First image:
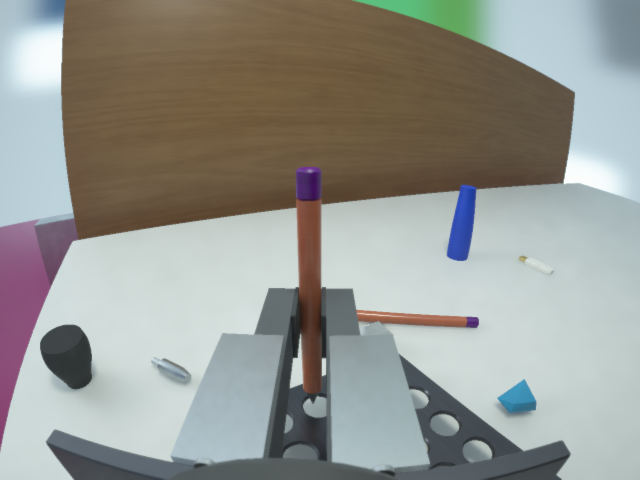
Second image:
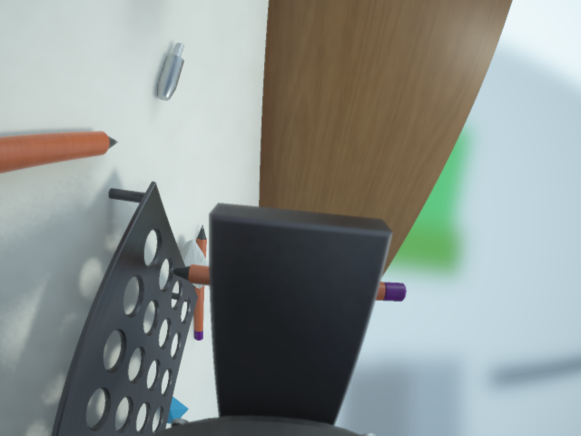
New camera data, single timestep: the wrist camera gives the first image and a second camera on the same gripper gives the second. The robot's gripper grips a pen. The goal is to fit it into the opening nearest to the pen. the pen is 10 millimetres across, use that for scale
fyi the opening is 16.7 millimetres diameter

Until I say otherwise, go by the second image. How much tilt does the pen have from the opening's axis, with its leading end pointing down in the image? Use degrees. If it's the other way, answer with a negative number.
+3

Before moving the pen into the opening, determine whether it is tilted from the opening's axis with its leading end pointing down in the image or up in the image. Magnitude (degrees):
3° down

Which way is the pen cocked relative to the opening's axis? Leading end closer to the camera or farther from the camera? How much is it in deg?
1° closer

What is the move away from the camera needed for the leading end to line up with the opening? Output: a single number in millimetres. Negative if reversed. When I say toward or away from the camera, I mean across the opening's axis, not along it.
+2

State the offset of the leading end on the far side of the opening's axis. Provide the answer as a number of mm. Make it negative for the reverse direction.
-2
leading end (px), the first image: (313, 403)
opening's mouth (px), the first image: (318, 404)
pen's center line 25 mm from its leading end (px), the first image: (312, 369)
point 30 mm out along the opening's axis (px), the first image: (319, 366)
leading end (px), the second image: (168, 270)
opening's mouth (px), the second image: (166, 274)
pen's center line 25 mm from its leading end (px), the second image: (214, 276)
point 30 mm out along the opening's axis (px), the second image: (221, 285)
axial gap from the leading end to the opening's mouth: 1 mm
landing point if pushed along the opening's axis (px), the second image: (166, 269)
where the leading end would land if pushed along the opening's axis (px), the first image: (313, 404)
